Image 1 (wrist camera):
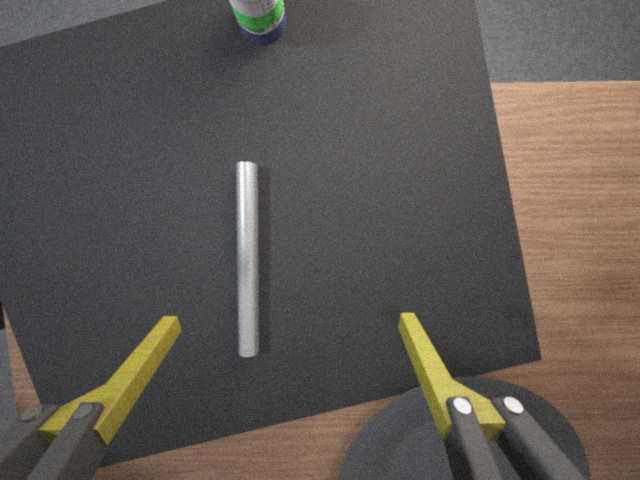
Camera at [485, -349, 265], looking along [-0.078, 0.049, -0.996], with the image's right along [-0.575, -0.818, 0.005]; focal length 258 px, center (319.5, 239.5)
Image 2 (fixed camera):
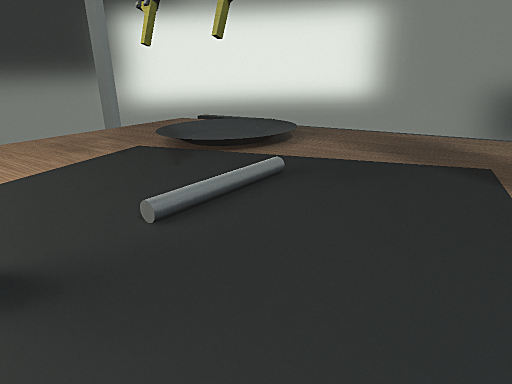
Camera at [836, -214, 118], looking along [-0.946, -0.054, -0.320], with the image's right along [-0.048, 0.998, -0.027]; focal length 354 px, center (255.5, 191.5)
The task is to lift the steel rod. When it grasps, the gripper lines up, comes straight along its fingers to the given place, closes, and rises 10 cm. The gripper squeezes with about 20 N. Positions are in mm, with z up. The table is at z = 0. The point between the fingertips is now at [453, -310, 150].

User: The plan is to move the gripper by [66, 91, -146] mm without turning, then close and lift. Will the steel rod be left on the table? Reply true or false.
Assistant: true
